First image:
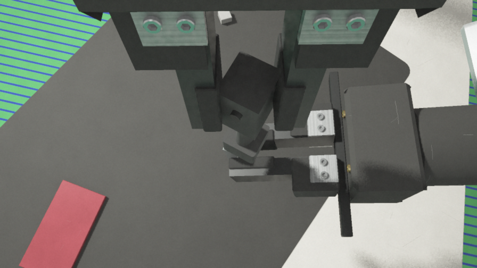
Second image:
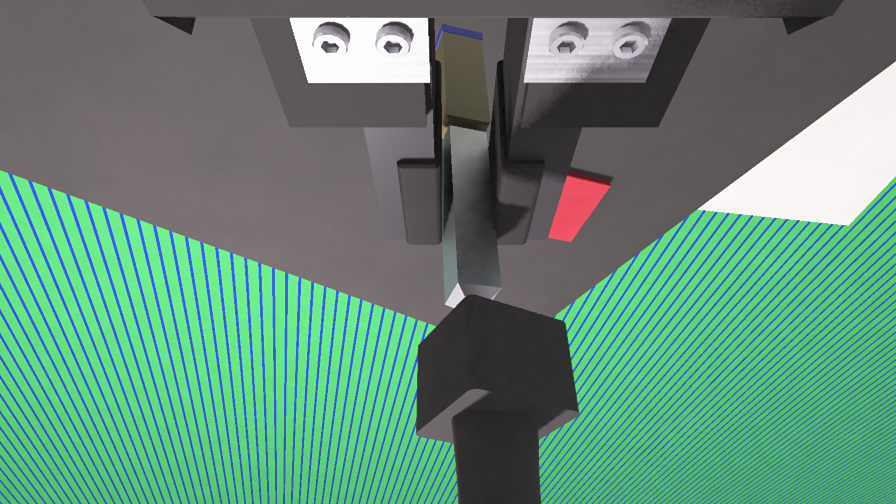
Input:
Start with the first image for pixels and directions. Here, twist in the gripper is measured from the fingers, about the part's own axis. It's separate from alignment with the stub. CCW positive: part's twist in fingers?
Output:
-29.4°
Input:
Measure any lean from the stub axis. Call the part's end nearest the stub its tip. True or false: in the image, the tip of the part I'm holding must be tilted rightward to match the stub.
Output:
True
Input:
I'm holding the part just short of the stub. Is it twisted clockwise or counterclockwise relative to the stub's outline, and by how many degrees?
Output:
Clockwise, 11.4 degrees.
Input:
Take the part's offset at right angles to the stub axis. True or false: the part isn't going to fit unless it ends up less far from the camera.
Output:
False
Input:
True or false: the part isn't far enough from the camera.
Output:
True
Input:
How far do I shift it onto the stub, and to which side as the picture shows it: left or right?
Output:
8.5 mm to the left
